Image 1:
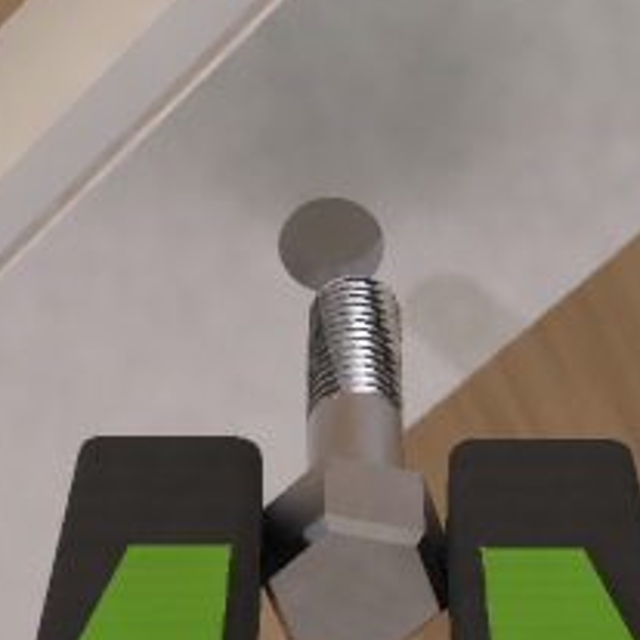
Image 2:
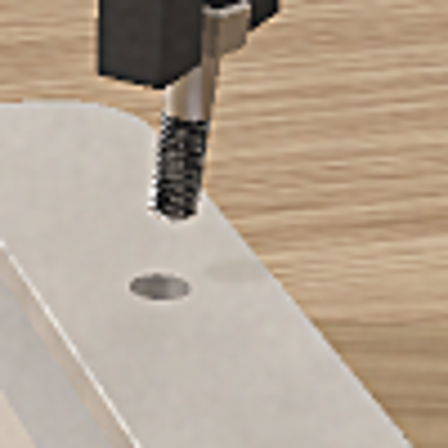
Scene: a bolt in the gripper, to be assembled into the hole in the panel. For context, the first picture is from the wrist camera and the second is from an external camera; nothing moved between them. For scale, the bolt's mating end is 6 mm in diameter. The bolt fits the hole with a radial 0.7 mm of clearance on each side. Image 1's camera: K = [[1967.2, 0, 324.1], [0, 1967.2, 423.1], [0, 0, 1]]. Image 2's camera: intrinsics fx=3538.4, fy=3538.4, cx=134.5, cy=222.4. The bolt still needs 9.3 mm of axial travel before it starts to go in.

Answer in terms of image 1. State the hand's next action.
Tilt the bolt's tail end 6° closer to the camera, pivoting on its leading end. Move the bolt 0.16 cm left. Then slide it straight in.
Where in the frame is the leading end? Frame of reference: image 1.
[354, 311]
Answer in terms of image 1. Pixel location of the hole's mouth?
[331, 246]
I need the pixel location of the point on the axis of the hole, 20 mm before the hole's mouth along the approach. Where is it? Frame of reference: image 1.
[328, 389]
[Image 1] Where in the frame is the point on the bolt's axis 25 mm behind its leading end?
[354, 562]
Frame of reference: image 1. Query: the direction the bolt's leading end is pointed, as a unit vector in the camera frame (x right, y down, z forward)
[0.01, -0.59, 0.80]
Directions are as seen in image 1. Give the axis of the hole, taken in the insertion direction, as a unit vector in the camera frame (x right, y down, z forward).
[0.01, -0.51, 0.86]
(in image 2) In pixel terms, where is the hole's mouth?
[160, 287]
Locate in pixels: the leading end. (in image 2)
[171, 210]
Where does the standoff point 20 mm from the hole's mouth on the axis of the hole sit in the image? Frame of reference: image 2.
[168, 129]
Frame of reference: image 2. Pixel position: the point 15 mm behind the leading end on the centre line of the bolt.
[189, 94]
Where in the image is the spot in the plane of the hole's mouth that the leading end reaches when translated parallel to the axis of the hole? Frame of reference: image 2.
[168, 282]
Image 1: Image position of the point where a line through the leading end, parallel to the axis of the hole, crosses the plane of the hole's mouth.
[354, 249]
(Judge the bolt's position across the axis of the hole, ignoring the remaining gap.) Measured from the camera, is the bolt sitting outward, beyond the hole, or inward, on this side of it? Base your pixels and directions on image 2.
Outward
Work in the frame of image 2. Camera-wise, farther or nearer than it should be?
Farther
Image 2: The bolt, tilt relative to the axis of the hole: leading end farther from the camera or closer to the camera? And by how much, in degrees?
farther, 3°
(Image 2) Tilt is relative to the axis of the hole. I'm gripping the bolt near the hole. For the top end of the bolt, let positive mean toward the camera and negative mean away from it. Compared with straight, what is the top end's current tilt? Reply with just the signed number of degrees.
3
